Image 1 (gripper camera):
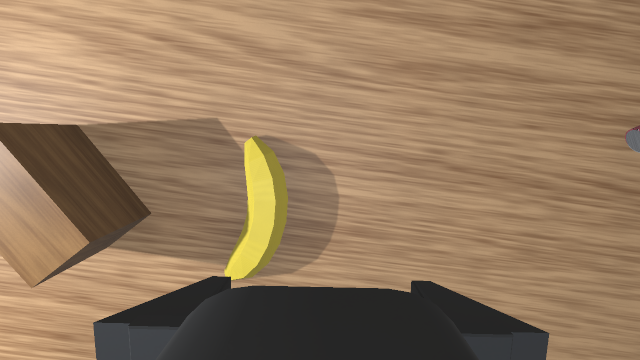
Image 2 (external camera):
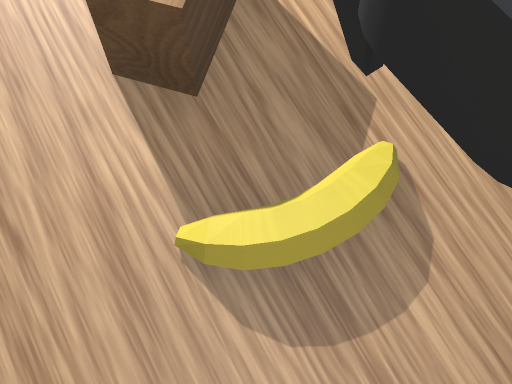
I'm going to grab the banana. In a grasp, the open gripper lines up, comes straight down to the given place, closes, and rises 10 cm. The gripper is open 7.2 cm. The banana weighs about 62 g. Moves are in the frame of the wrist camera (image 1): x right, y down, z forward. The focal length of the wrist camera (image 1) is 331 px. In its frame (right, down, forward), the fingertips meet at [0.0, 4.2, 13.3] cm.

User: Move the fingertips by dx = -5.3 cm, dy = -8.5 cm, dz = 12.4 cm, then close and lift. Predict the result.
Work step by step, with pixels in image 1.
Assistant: Open fingertips: [205, 123] and [297, 125]
Their height above the table: 1.5 cm
Way in: clear.
Between the pads: nothing. They close 1.3 cm to the side of it.
Answer: The fingers miss it, and close on air.

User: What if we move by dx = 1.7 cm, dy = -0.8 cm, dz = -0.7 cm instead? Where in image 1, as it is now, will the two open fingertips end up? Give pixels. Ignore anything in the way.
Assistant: [269, 269] and [460, 273]

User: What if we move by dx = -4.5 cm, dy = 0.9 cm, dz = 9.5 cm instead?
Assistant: [203, 253] and [307, 255]

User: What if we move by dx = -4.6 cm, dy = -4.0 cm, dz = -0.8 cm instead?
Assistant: [102, 185] and [292, 189]

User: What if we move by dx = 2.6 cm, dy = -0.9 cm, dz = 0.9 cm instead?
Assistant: [296, 256] and [465, 260]
